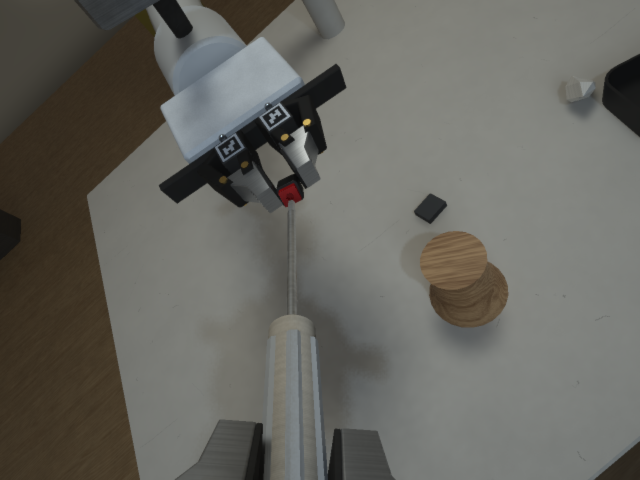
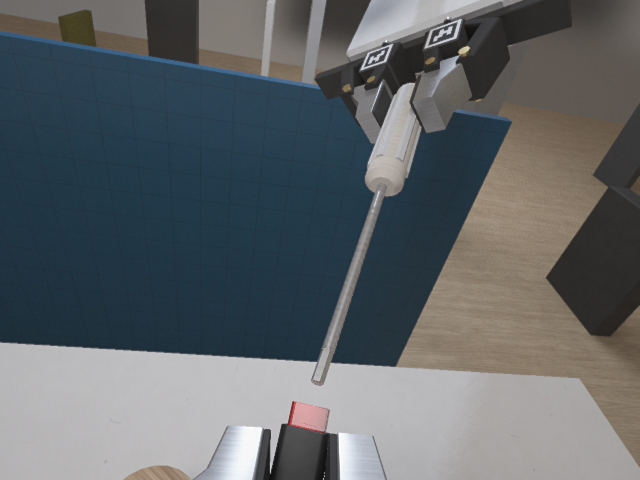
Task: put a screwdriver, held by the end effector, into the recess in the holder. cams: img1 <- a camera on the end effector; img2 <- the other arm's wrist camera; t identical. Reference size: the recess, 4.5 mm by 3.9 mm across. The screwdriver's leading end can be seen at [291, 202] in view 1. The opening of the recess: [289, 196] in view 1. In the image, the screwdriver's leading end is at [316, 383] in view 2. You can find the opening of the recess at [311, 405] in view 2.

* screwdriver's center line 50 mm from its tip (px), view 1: [291, 263]
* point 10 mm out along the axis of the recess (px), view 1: [289, 201]
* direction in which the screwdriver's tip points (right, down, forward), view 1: [-0.06, -0.59, 0.81]
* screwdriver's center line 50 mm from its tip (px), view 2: [361, 248]
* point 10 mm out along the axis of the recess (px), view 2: [319, 367]
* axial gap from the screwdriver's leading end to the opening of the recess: 6 mm
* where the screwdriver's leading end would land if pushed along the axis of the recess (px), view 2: [312, 405]
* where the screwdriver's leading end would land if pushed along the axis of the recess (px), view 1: [291, 199]
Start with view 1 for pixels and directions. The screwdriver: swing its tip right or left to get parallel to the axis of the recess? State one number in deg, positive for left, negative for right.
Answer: 0
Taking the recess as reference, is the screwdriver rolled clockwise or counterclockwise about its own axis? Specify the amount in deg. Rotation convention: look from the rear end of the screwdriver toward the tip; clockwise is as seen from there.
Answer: Hard to tell from this view: somewhere between 21° clockwise and 10° counterclockwise. A closer look or another angle would help.
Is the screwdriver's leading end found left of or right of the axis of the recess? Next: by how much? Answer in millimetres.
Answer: right, 1 mm
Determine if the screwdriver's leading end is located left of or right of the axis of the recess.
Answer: right
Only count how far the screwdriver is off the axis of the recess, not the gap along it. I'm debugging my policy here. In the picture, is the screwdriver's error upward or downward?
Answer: Downward
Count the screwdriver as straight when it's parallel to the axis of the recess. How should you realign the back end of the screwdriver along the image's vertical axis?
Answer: Tilt it up
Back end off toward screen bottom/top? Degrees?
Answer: Toward screen bottom, 15°
